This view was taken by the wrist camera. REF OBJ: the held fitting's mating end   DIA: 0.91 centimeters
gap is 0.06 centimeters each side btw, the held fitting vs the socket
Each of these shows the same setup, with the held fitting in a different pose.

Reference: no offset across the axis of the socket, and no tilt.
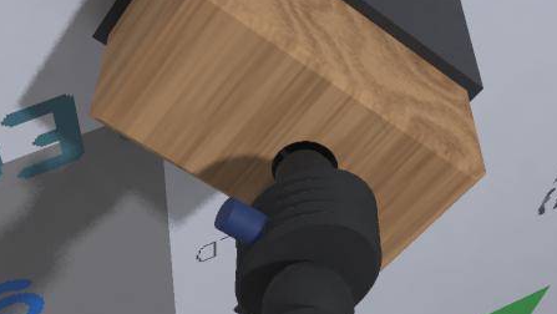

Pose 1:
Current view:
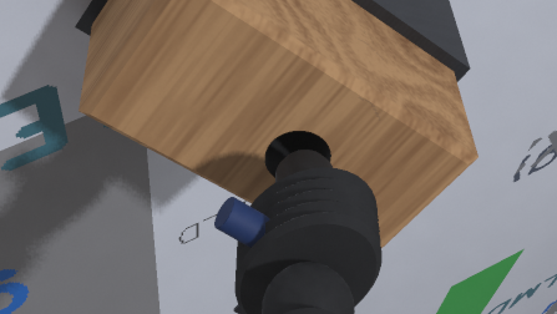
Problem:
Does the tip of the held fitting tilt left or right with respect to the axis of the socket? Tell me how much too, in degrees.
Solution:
3 deg right

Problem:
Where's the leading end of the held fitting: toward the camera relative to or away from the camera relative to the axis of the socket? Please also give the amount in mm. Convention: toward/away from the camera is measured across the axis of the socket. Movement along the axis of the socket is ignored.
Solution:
1.6 mm away

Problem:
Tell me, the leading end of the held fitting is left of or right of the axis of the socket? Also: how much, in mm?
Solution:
0.9 mm right

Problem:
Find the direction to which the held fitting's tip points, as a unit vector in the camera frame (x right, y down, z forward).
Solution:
[-0.01, -0.71, 0.70]

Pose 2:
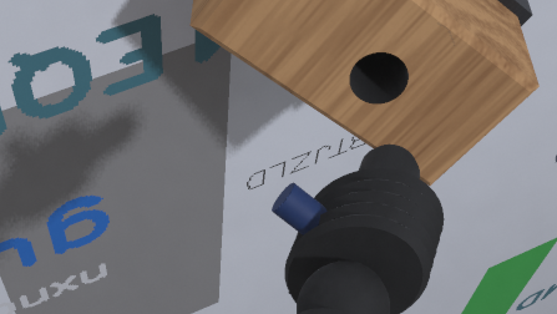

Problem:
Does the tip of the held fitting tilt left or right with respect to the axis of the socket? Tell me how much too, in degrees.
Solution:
16 deg right

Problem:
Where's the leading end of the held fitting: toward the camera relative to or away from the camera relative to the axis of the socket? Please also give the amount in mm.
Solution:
2.8 mm toward

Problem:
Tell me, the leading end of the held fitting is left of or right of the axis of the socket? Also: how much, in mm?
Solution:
0.6 mm right

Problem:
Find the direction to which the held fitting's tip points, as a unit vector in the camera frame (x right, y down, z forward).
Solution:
[0.27, -0.72, 0.64]

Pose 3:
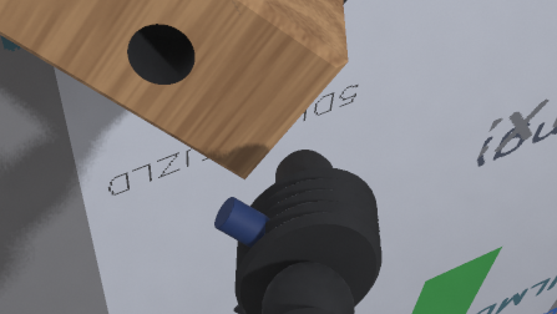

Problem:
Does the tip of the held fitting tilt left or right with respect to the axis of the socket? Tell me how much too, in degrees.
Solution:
0 deg

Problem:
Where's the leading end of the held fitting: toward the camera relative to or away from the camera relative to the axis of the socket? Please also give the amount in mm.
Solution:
11.5 mm away

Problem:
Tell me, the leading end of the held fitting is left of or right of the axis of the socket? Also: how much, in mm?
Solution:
23.1 mm right

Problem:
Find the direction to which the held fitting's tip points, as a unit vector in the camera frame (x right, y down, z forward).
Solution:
[-0.01, -0.71, 0.70]

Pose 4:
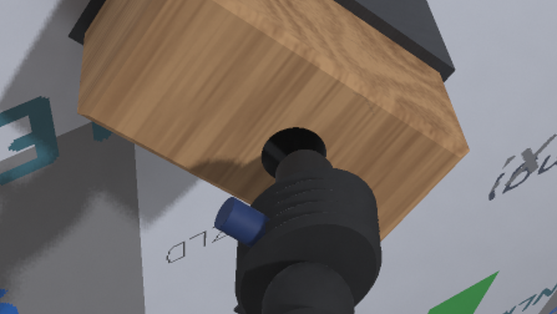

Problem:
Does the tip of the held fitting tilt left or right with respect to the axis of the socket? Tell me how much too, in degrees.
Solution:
5 deg right

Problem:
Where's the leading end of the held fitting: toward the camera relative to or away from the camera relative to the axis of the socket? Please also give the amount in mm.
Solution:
0.7 mm away

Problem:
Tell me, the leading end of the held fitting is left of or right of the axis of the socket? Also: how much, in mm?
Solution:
1.3 mm right

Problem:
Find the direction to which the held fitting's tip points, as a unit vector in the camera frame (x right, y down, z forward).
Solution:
[-0.01, -0.71, 0.70]

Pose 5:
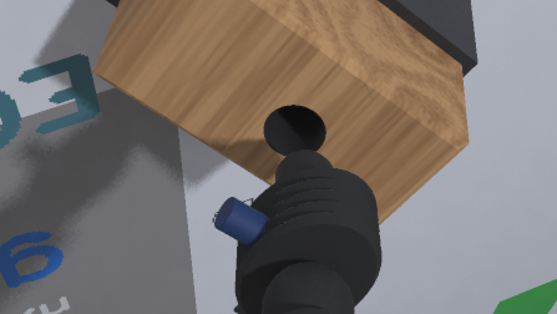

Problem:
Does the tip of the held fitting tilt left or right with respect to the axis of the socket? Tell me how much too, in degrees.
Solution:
4 deg left

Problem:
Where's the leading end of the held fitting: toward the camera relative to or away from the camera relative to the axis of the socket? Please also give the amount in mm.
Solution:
1.1 mm toward

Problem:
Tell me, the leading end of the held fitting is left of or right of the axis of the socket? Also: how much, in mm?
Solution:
2.2 mm right

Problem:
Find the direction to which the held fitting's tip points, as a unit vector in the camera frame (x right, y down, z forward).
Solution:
[-0.01, -0.71, 0.70]

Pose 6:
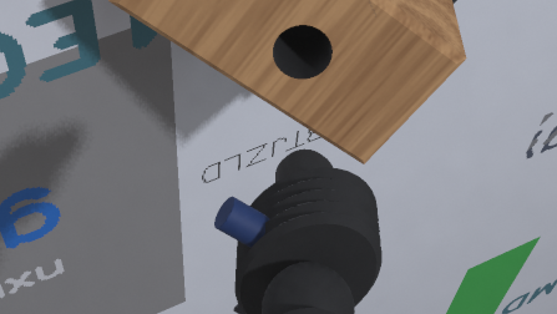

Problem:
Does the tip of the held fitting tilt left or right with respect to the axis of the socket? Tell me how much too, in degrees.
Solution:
0 deg

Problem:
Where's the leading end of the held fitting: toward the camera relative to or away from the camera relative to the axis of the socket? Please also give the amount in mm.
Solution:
3.9 mm away

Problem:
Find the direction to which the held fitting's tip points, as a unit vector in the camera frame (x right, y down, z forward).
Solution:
[-0.01, -0.71, 0.70]

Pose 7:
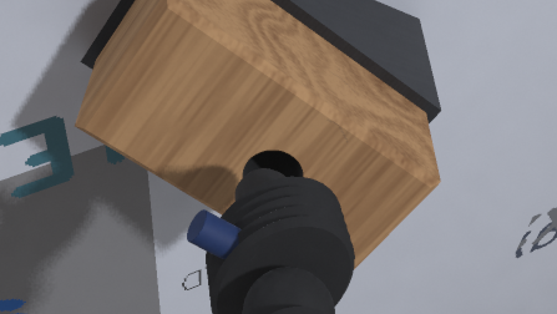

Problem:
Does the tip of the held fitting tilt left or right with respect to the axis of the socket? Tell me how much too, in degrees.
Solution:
7 deg left

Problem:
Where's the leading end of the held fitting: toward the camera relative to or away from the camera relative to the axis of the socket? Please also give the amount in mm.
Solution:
4.6 mm toward

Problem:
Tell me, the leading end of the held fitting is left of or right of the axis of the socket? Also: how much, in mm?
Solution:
1.6 mm left

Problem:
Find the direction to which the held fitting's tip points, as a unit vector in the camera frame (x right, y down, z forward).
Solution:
[-0.13, -0.64, 0.75]
